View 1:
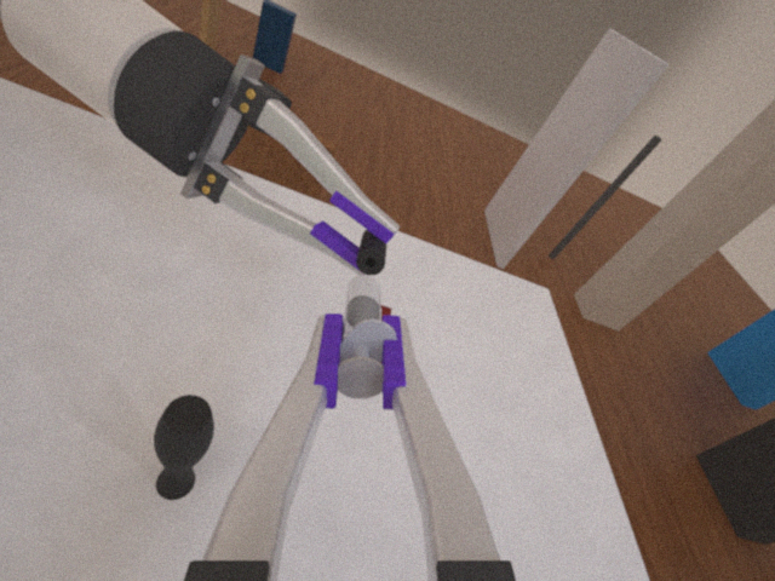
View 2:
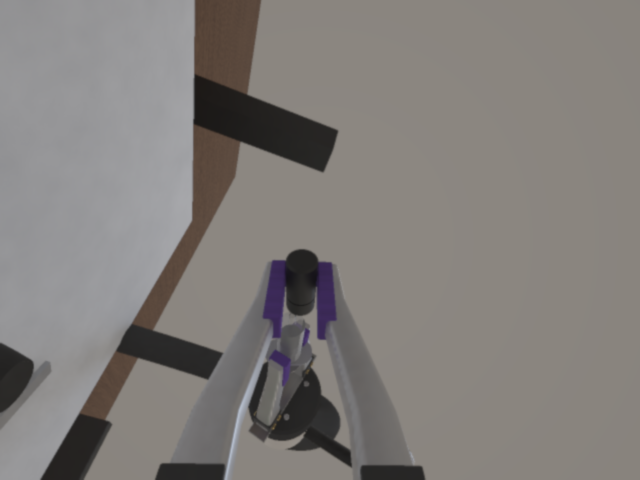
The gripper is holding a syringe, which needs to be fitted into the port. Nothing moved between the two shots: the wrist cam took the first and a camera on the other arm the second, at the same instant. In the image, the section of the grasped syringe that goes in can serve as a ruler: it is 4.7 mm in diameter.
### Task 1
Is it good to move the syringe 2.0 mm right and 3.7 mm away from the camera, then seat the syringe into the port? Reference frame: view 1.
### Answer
No. That move goes the wrong way. Tilt the syringe's back end 4° left and 5° toward the camera, pivoting on its tip. Move the syringe 2.0 mm right and 3.7 mm toward the camera. Then push it straight in.
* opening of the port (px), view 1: [370, 262]
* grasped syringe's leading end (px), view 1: [364, 276]
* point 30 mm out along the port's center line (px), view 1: [366, 287]
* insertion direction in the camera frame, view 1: [0.03, -0.46, 0.89]
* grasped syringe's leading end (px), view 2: [292, 315]
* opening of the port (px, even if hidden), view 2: [300, 304]
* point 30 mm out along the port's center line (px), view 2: [299, 331]
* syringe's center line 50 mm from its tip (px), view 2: [289, 347]
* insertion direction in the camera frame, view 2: [0.06, -0.70, -0.71]
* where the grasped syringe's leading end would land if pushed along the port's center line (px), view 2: [292, 304]
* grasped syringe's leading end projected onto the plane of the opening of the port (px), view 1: [365, 268]

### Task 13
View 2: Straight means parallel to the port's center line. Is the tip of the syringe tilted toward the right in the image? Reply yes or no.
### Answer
yes

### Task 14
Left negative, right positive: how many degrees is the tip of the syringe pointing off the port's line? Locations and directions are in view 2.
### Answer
3°

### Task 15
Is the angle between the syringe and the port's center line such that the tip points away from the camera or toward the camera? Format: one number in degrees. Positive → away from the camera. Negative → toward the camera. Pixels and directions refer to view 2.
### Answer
-6

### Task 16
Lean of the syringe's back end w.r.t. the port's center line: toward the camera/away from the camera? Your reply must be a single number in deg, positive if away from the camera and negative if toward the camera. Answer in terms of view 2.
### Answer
6
